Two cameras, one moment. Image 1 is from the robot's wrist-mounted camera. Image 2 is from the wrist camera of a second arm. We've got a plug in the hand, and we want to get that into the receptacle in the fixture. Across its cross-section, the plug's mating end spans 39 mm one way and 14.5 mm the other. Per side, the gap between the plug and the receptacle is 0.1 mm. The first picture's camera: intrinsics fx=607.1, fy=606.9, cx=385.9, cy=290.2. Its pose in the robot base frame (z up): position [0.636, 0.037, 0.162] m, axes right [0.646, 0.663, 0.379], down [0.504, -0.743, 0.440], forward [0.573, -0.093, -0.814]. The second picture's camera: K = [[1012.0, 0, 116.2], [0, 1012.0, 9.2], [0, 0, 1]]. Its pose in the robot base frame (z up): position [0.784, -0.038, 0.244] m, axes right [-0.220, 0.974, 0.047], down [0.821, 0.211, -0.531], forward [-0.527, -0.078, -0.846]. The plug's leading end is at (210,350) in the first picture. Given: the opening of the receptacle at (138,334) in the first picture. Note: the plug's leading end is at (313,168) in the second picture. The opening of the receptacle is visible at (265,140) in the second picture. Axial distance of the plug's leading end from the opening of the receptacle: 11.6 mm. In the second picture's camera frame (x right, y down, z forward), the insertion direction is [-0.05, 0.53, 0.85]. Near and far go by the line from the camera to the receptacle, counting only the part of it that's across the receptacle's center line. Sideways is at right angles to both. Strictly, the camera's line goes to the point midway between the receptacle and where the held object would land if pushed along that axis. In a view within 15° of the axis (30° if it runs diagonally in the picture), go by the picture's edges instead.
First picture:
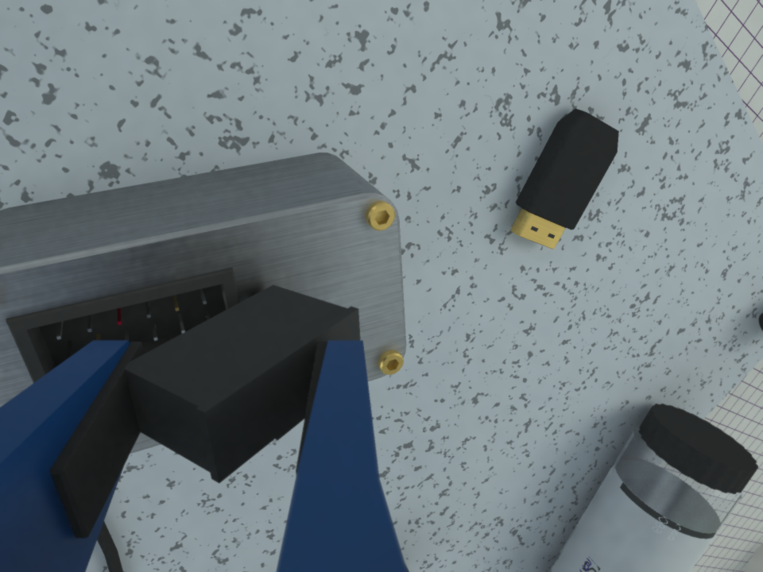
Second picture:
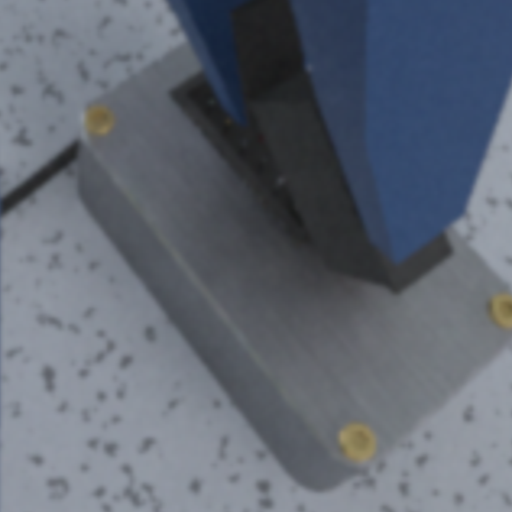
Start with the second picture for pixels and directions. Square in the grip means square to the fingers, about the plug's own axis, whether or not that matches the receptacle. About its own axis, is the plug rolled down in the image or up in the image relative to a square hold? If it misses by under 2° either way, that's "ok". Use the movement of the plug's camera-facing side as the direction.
down
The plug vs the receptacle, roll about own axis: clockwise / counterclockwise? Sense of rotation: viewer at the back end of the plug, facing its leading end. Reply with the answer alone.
clockwise
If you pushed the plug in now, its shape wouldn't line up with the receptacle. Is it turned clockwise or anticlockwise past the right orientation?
It's turned clockwise past it.
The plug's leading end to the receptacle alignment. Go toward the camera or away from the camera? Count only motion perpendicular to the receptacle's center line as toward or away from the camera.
away
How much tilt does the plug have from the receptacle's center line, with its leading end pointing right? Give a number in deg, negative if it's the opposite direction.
-30
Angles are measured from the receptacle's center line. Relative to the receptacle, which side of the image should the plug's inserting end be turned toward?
Right
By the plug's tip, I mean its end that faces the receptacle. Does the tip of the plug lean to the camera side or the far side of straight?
It leans to the far side, by 16°.
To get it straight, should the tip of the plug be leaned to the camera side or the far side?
Lean it 16° to the camera side.
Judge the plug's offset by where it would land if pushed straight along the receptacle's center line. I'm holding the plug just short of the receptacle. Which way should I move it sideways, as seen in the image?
Left.
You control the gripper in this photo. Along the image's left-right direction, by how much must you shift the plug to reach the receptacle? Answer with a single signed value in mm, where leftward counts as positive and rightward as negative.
+12 mm
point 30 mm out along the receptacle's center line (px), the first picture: (146,419)
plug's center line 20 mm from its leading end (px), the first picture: (280,380)
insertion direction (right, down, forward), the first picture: [-0.38, -0.44, 0.81]
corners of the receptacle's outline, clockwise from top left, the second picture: (185,93), (234,61), (350,189), (300,227)
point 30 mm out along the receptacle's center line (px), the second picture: (291,76)
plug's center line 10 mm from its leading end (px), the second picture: (340,172)
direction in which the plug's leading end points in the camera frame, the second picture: [-0.37, 0.07, 0.93]
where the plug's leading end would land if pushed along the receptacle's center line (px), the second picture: (301,189)
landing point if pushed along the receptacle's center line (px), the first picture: (202,324)
